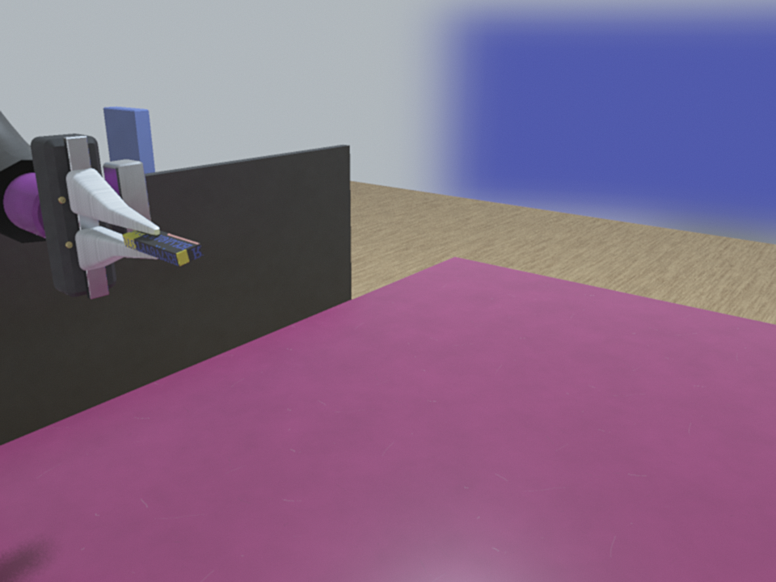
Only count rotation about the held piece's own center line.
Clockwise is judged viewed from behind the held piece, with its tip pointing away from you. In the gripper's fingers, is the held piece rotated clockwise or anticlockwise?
Clockwise
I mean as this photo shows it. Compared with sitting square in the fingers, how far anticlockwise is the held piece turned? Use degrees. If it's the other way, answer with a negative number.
10
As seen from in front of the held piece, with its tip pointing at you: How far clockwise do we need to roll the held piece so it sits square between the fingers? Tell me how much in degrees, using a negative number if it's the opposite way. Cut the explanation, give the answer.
10
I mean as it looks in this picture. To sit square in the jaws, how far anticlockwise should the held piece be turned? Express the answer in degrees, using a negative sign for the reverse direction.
-10
